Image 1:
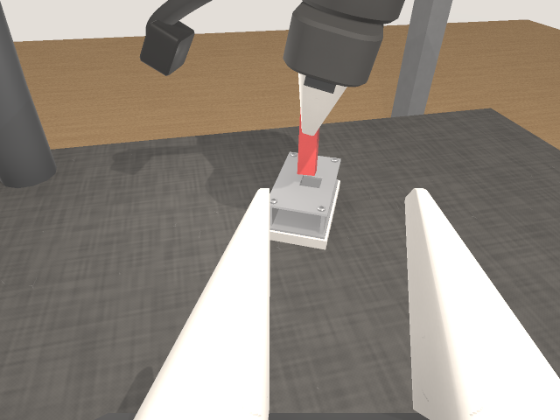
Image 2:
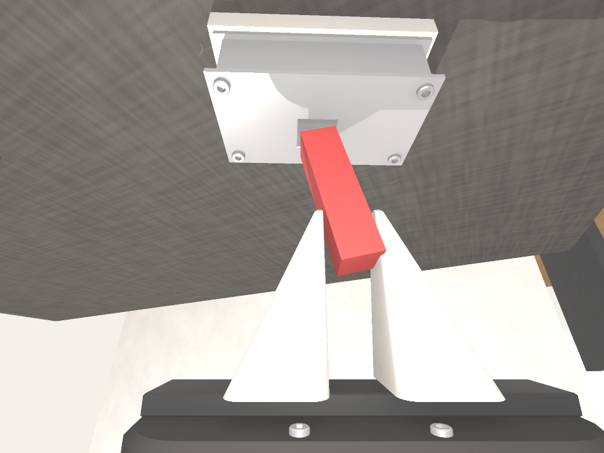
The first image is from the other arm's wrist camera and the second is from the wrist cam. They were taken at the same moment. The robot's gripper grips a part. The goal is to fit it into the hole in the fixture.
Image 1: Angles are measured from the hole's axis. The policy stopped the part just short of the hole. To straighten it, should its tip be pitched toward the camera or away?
Its tip should be pitched away from the camera.
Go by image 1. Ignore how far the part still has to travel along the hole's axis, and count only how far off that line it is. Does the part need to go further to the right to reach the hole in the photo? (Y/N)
Y
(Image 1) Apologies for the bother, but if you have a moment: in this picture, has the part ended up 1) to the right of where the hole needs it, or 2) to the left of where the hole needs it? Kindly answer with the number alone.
2
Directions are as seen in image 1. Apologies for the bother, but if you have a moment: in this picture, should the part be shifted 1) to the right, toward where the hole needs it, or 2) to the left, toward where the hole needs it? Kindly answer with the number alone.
1
